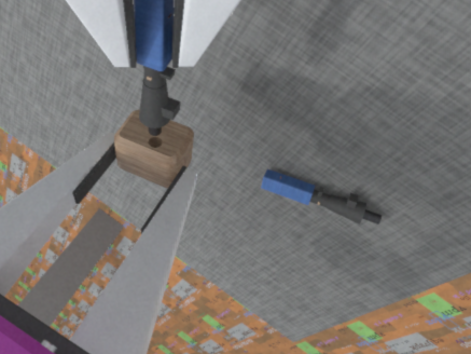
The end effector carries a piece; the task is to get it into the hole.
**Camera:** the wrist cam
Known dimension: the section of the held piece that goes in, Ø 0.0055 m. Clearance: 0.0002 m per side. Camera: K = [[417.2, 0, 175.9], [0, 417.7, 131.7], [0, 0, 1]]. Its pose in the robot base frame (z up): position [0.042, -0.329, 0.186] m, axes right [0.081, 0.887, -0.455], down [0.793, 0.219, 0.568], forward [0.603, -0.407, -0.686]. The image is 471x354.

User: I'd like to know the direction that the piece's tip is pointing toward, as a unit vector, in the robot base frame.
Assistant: [0.97, -0.20, -0.14]

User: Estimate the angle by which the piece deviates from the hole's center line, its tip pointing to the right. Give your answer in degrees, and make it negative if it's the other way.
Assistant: 0.0

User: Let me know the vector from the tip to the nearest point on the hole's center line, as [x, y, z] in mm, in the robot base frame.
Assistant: [0.0, 0.0, -0.1]
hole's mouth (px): (155, 142)
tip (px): (155, 131)
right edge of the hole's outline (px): (162, 142)
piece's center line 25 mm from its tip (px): (154, 86)
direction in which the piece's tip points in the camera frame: [-0.03, 0.65, 0.76]

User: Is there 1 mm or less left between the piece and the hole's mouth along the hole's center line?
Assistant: no
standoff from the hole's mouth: 7.2 mm
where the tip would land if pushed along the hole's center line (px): (155, 142)
